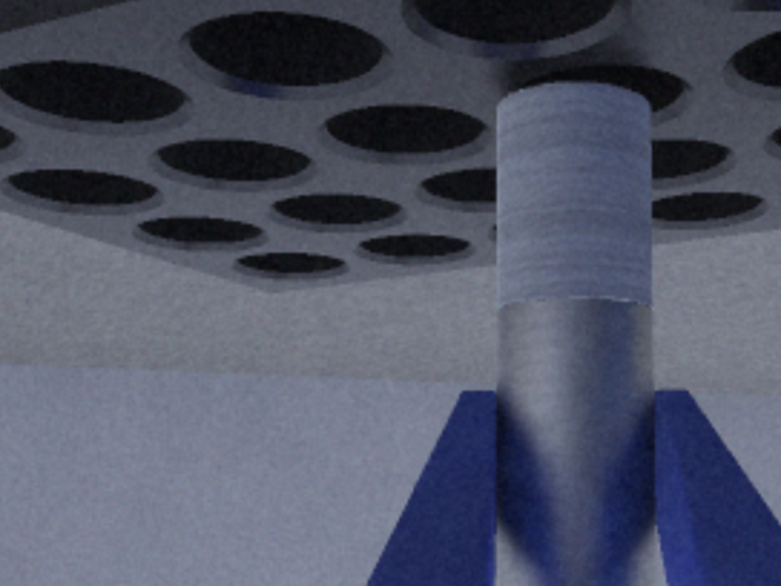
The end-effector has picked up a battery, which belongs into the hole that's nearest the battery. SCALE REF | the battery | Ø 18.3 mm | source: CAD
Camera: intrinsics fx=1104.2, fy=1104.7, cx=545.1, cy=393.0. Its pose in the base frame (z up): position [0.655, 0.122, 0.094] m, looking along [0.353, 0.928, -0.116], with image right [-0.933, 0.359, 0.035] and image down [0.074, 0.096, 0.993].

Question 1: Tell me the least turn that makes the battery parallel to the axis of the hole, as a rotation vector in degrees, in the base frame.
[1, -2, 0]
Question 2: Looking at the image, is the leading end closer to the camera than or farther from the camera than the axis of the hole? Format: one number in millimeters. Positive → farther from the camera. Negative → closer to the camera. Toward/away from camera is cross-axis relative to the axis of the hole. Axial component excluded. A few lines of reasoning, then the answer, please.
Leading end at [573, 107], hole at [600, 103]
Gap along the axis ≈ 1.7 mm
Pushed straight in, it lands at [572, 93]
Its miss has a component of 10.9 px closer to the camera
Scale that way ≈ 3.15 px/mm
Offset = 10.9 / 3.15 = 3.5 mm
Final answer: -3.5
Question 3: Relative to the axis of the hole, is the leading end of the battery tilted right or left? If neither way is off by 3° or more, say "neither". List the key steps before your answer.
Leading end at [573, 107]
50 mm back along its center line: [575, 530]
If it were straight, that would be at [589, 530]
The difference has a component of 14.2 px left
At about 8.74 px/mm, that's 14.2 / 8.74 = 1.6 mm
Its rear end leans asin(1.6 / 50) = 2° that way, so its leading end points right
Final answer: neither
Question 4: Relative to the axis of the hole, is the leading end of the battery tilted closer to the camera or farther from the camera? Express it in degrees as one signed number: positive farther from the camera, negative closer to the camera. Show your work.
If it were straight, the battery would be seen about 69° from end-on
It's seen about 70° from end-on
Its rear end leans 70 - 69 = 1° farther from the camera, so its leading end points closer to the camera
Final answer: -1
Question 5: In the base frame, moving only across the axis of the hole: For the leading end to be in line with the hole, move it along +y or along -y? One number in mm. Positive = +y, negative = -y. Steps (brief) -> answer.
Move right ≈ 3.3 mm, along [-0.95, 0.31, 0.00]
Move farther from the camera ≈ 3.5 mm, along [0.31, 0.95, 0.00]
y: 3.3 × 0.31 + 3.5 × 0.95 = 4.3 mm
Final answer: 4.3
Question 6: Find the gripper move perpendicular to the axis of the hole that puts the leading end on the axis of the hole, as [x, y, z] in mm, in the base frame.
[-2.0, 4.3, 0.0]
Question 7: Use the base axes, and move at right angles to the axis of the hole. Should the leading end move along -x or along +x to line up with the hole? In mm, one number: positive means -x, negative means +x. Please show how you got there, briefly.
Move right ≈ 3.3 mm, along [-0.95, 0.31, 0.00]
Move farther from the camera ≈ 3.5 mm, along [0.31, 0.95, 0.00]
x: 3.3 × -0.95 + 3.5 × 0.31 = -2.0 mm
Final answer: 2.0
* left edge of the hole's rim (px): [517, 107]
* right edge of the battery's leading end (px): [650, 105]
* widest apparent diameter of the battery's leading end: 153 px
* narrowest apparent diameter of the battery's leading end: 53 px
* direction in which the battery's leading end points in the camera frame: [0.00, -1.00, 0.09]
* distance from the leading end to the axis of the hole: 4.7 mm
